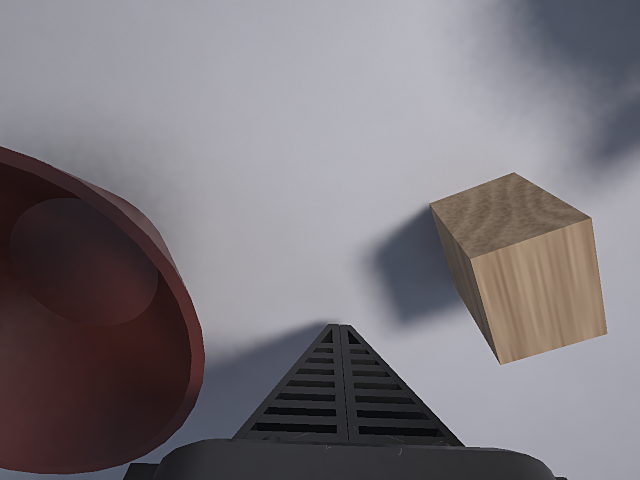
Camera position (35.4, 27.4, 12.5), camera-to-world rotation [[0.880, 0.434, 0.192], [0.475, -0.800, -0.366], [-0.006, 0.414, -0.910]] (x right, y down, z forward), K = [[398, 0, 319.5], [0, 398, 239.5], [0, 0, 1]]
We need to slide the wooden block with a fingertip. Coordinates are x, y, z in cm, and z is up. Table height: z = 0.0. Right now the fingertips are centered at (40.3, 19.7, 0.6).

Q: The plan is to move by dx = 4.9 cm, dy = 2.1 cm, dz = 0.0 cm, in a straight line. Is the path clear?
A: Yes.

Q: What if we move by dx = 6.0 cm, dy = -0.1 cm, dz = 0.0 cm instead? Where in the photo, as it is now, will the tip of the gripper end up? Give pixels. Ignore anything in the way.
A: (469, 391)

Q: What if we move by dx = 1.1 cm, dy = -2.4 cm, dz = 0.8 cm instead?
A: (332, 400)

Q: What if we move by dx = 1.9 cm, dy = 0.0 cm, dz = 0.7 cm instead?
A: (384, 363)

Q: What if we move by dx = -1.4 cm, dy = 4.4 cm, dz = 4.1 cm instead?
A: (388, 280)
